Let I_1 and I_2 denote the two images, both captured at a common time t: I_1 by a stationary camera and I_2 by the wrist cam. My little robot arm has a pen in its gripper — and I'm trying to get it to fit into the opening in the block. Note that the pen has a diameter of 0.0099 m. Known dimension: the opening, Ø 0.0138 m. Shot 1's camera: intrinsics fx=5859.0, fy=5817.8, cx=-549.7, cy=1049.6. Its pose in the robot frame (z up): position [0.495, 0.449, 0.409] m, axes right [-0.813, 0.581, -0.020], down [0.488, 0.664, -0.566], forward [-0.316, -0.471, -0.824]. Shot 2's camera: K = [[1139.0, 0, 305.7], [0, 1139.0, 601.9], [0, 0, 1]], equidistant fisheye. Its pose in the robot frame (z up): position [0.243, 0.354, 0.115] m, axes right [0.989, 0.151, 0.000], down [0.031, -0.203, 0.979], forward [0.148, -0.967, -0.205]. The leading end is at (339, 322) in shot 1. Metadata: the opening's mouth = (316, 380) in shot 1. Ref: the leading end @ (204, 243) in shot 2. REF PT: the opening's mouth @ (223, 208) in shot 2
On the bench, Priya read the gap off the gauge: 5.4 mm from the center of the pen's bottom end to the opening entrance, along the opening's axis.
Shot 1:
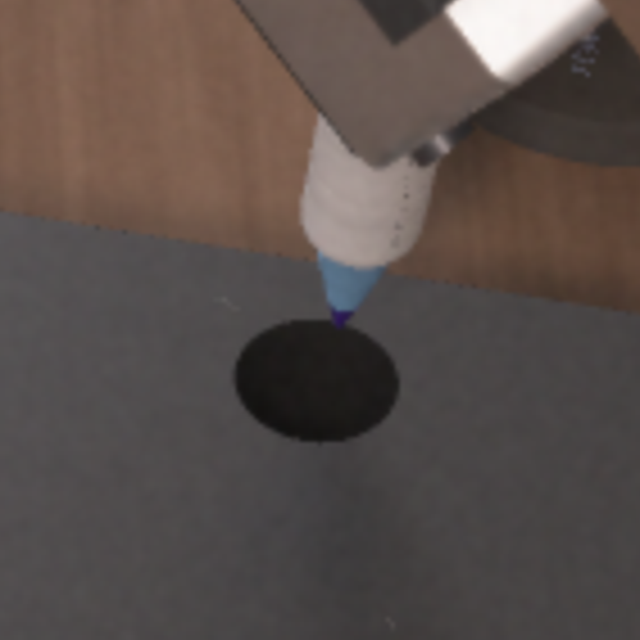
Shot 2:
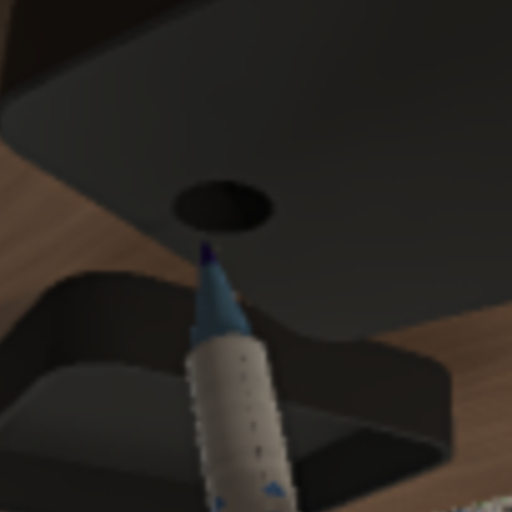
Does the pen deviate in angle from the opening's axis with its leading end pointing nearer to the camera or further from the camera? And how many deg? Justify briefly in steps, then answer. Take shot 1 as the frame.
If it were straight, the pen would be seen about 42° from end-on
It's seen about 28° from end-on
Its rear end leans 42 - 28 = 14° nearer to the camera, so its leading end points further from the camera
Answer: further, 14°
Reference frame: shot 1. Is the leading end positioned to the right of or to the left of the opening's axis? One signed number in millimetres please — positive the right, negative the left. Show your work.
Leading end at (339, 322), opening at (316, 380)
Gap along the axis ≈ 5.4 mm
Pushed straight in, it lands at (332, 365)
Its miss has a component of 13.7 px to the right
Scale that way ≈ 11.97 px/mm
Offset = 13.7 / 11.97 = 1.1 mm
Answer: +1.1
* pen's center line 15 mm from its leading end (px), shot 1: (357, 236)
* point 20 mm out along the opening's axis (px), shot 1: (341, 219)
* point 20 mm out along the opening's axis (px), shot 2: (218, 340)
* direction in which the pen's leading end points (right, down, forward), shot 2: [-0.18, -0.92, 0.35]
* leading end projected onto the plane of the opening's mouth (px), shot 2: (206, 209)
